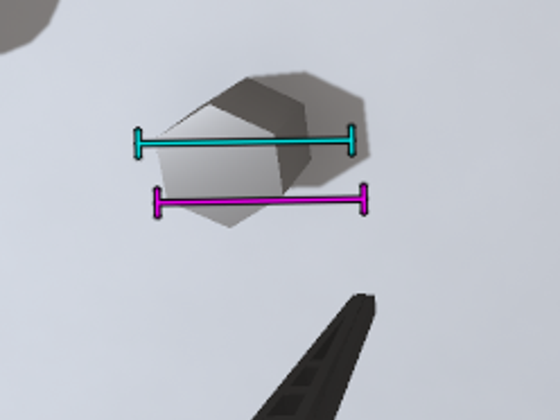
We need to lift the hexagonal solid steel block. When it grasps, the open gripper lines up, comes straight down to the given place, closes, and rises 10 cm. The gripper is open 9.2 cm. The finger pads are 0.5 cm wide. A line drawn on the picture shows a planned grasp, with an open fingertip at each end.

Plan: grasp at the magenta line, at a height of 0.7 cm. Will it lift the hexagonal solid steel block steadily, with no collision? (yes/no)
no
